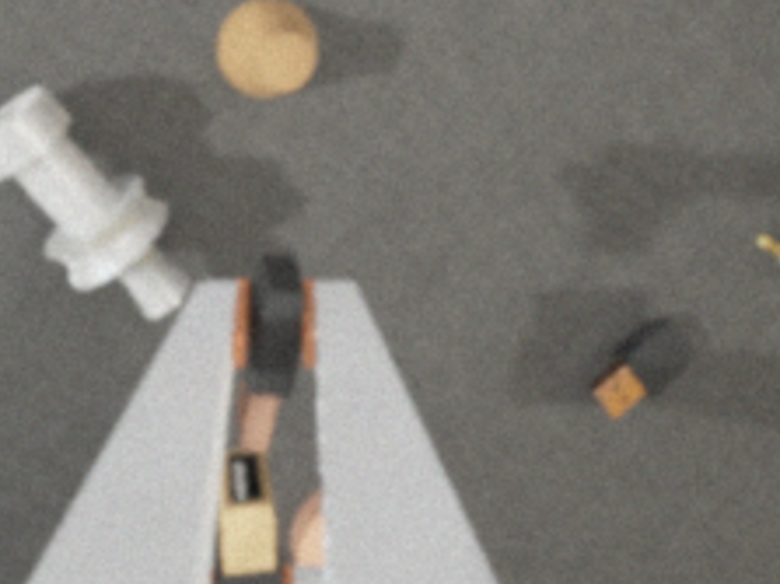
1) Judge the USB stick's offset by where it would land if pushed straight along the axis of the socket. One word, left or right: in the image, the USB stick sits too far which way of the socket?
right

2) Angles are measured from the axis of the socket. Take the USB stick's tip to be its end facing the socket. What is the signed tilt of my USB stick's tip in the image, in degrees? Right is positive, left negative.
-11°

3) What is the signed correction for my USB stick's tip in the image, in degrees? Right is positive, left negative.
11°

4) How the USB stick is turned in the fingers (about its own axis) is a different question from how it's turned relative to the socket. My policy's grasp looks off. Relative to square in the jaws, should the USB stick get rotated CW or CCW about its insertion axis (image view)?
CW

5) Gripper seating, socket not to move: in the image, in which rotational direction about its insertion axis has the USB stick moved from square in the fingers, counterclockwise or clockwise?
Counterclockwise

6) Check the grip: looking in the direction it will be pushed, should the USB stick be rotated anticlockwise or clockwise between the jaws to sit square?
It should be rotated clockwise between the jaws.

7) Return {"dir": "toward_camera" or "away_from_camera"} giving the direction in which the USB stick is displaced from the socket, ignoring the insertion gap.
{"dir": "toward_camera"}

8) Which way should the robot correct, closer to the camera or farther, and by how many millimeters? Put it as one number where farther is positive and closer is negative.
+2 mm

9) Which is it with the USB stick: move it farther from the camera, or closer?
Move it farther from the camera, 2 mm.
